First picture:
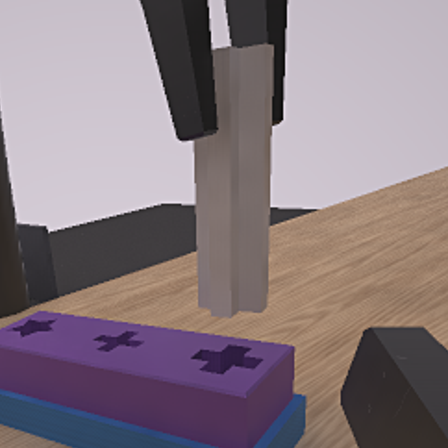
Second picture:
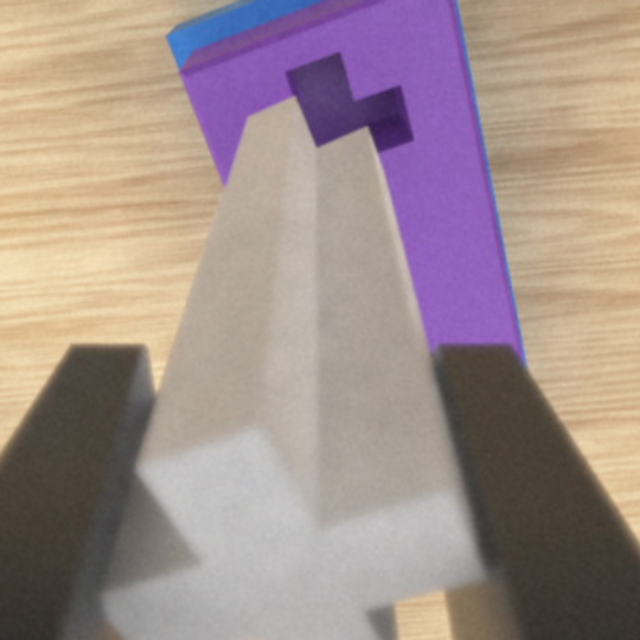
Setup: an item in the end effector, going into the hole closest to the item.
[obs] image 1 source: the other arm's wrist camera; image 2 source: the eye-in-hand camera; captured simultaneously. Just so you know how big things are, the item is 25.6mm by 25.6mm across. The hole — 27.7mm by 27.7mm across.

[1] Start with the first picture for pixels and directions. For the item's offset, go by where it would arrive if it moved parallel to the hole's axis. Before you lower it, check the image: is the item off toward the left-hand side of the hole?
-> No
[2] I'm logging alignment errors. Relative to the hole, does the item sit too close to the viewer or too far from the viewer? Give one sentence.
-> It sits too far from the viewer.
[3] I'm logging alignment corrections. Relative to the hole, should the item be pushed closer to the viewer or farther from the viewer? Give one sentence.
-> It should be pushed closer to the viewer.
